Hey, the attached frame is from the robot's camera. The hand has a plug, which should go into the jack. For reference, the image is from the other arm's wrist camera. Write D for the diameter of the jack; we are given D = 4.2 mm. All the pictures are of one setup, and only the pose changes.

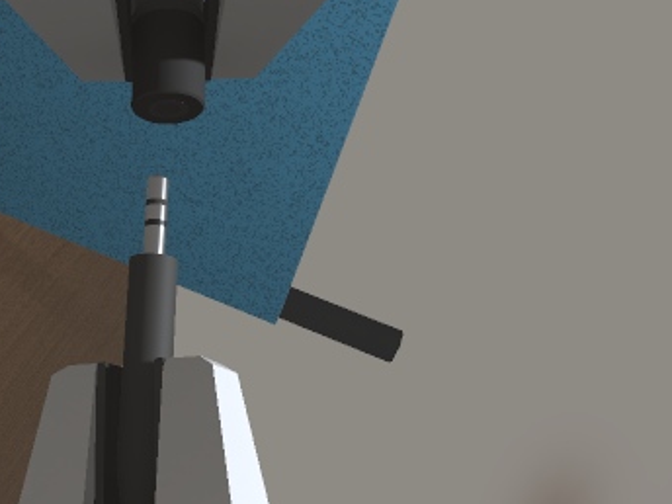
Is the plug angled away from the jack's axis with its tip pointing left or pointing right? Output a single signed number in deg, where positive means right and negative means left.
3
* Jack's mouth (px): (168, 109)

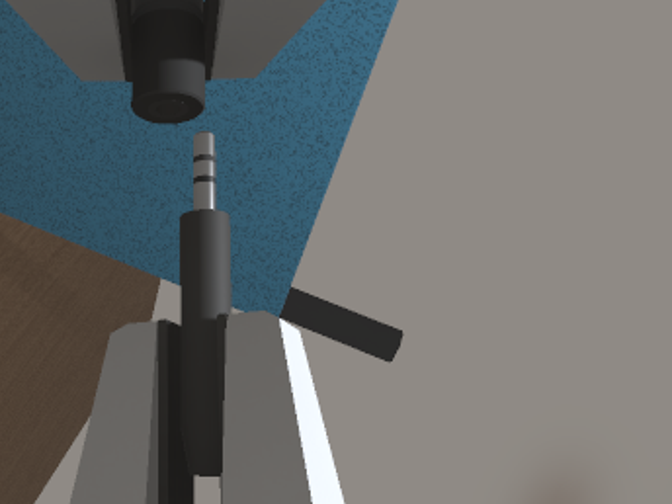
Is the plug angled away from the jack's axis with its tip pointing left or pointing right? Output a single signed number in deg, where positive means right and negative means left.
1
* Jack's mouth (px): (168, 109)

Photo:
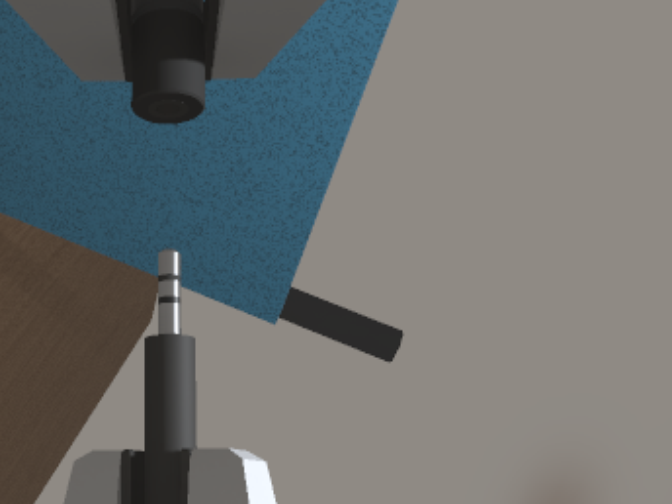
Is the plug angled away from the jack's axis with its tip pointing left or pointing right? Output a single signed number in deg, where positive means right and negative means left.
0
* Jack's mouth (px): (168, 109)

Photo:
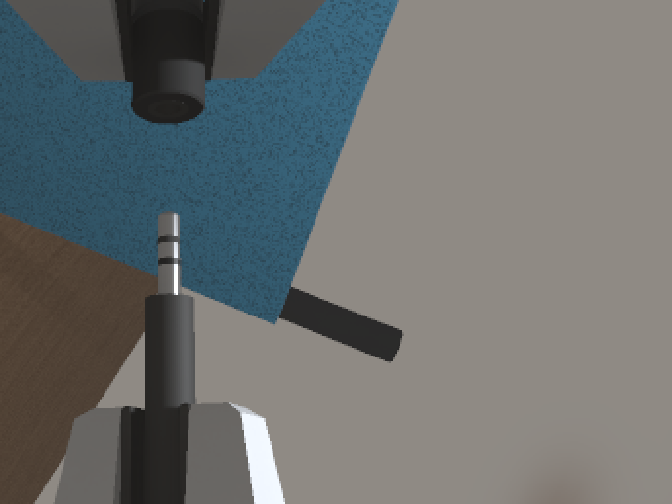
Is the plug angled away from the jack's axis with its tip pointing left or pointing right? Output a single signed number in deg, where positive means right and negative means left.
0
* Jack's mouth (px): (168, 109)

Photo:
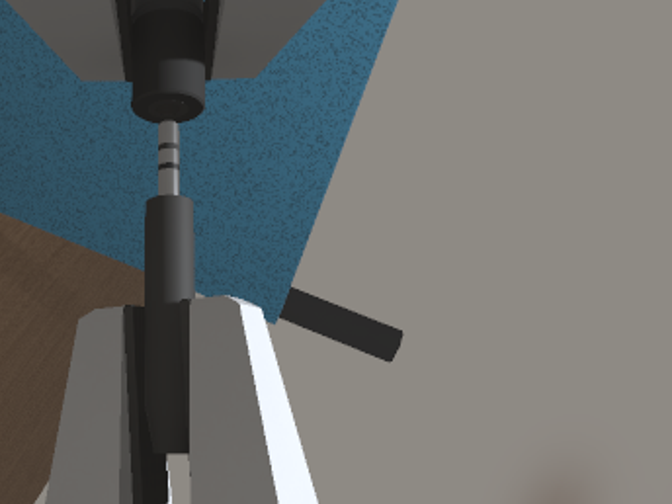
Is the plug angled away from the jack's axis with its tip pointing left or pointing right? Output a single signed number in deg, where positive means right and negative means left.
0
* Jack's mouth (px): (168, 109)

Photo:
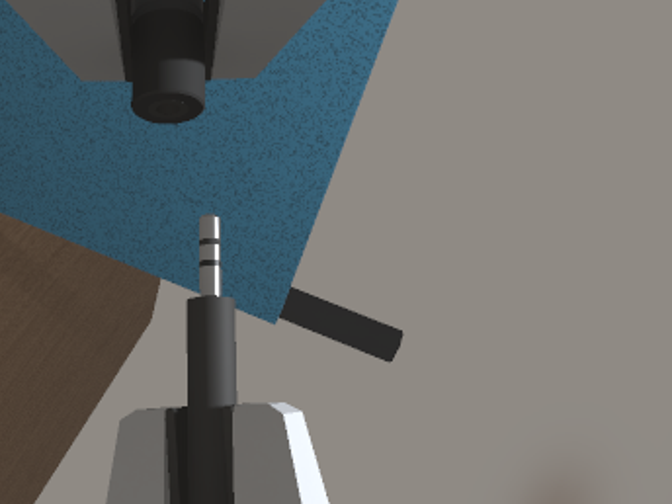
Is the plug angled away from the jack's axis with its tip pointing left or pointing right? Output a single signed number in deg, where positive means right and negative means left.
0
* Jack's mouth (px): (168, 109)

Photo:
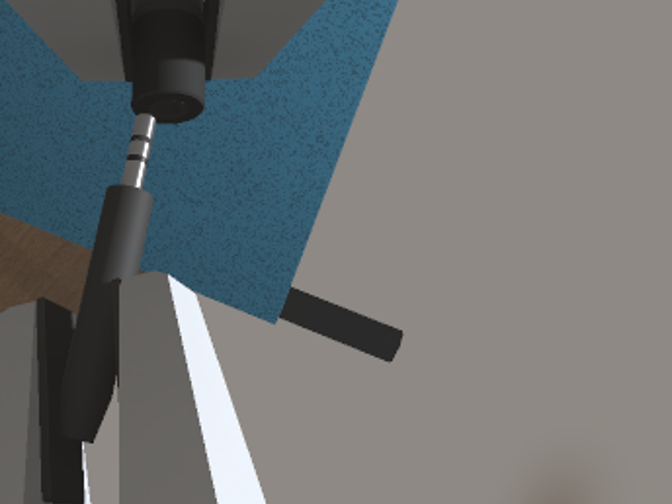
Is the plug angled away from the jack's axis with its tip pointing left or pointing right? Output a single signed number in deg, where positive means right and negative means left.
11
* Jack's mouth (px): (168, 109)

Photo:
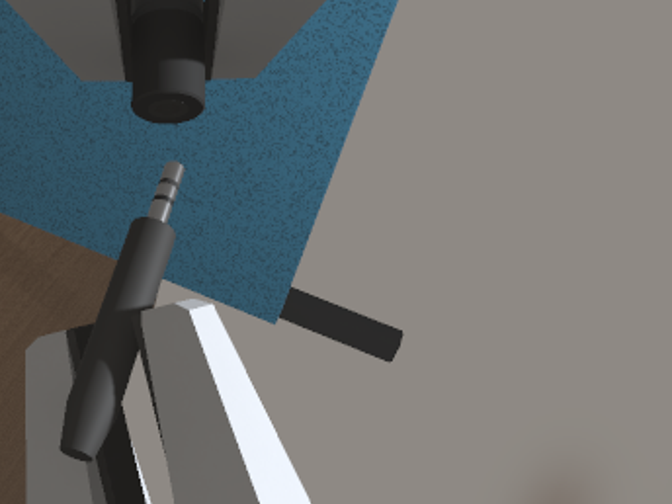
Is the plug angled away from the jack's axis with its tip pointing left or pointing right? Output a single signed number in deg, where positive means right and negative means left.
16
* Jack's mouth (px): (168, 109)
